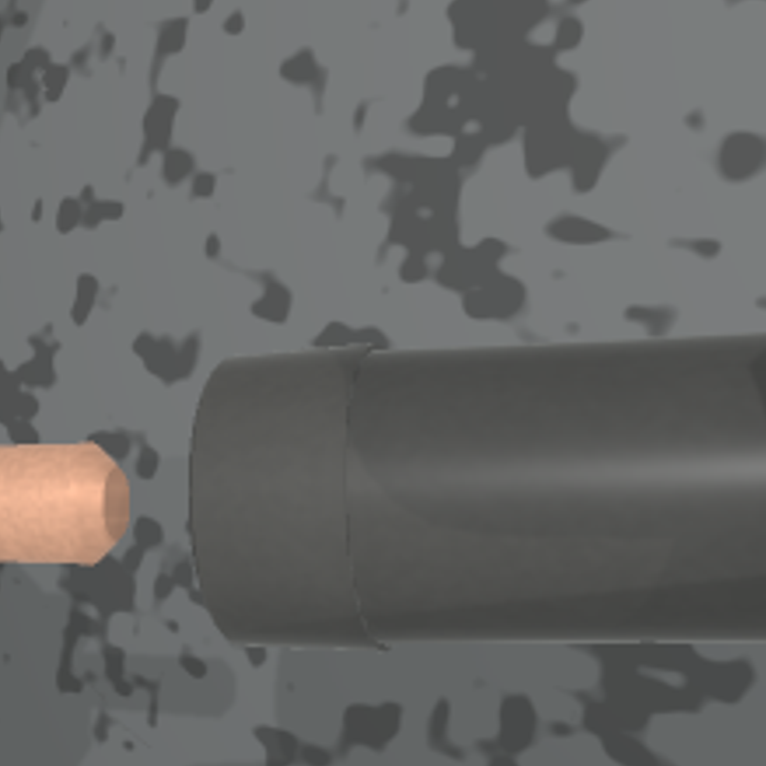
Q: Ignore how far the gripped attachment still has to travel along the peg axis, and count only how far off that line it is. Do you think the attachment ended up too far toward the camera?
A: Yes
